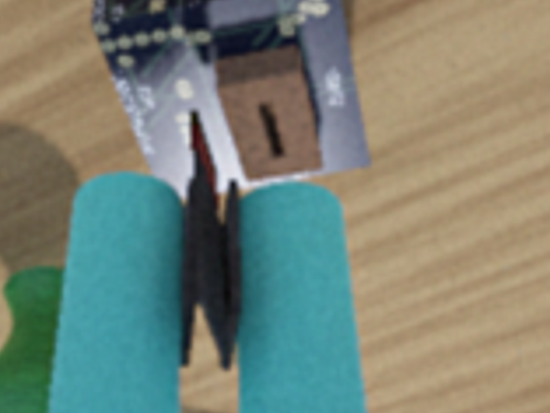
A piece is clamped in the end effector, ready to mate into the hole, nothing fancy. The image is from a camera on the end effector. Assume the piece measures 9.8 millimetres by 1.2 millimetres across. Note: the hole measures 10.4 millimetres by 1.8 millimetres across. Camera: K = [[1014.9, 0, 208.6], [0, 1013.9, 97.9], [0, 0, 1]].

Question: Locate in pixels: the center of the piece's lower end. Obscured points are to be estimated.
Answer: [203, 140]

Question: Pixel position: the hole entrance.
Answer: [271, 131]

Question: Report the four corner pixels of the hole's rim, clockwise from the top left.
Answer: [257, 106], [271, 103], [285, 155], [272, 157]

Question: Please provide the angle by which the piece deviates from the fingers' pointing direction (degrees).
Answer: 16

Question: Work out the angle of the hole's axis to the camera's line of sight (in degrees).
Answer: 46

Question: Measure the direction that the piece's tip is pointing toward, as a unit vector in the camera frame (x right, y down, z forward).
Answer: [-0.03, -0.48, 0.88]

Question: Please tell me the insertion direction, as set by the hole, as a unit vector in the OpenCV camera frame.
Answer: [-0.02, -0.69, 0.72]

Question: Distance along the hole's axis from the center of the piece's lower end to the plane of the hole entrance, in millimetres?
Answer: 2.6 mm

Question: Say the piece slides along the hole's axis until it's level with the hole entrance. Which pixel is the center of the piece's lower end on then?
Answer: [203, 126]

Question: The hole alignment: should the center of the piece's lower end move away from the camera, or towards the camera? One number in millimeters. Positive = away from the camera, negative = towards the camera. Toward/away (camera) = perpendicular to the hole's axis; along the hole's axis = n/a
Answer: 1.7

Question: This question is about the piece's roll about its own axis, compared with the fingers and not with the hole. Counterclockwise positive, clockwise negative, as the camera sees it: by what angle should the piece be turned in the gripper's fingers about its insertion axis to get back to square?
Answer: -21°

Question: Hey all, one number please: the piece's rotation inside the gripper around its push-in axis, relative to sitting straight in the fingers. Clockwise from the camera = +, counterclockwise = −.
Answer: -21°

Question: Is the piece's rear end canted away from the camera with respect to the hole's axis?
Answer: No

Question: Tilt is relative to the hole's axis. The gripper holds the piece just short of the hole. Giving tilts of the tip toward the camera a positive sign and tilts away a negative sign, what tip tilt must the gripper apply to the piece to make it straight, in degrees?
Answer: +15°

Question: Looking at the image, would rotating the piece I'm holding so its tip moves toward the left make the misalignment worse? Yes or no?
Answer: Yes

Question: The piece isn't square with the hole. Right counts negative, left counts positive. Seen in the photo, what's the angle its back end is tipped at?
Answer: -2°

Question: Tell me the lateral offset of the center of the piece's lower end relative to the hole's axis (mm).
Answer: 9.3
